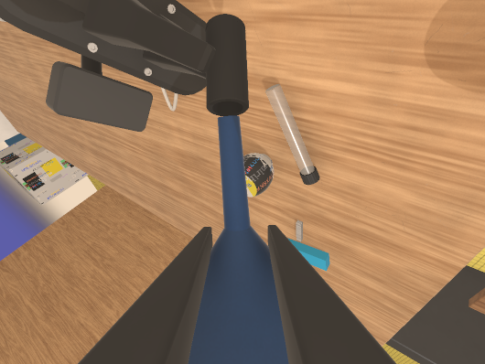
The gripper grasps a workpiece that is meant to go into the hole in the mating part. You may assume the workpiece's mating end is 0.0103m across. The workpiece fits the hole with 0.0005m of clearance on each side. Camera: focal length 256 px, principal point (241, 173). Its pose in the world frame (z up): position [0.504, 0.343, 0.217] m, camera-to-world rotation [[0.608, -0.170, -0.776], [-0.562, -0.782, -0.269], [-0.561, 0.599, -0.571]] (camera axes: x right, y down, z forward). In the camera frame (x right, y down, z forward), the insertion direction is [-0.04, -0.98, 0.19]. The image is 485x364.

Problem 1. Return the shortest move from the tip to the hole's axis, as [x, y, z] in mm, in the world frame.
[2.4, 1.3, 1.4]
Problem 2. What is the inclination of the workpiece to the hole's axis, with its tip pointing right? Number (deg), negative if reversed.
-3
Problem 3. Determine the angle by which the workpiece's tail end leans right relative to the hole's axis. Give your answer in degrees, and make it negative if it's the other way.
3
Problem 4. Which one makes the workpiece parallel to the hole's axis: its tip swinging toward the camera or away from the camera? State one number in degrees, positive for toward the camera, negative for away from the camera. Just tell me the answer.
-17
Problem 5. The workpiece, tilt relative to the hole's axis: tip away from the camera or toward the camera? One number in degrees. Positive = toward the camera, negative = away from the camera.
17
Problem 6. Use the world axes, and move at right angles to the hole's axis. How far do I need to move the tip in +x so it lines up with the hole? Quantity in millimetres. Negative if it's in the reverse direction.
2.4
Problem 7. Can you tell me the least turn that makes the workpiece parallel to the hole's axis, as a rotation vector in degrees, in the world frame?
[-12, 8, 9]
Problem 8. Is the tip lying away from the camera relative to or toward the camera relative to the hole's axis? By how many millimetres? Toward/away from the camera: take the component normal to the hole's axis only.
away, 3.1 mm
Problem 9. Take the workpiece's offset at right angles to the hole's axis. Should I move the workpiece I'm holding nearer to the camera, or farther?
I should move it nearer.
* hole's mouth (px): (227, 108)
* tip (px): (228, 117)
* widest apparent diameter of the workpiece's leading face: 22 px
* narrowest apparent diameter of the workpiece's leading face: 3 px
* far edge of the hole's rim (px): (228, 114)
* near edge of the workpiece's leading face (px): (228, 115)
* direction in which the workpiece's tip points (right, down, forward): [-0.08, -0.99, -0.11]
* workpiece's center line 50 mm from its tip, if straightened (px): (232, 256)
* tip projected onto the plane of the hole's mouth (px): (228, 111)
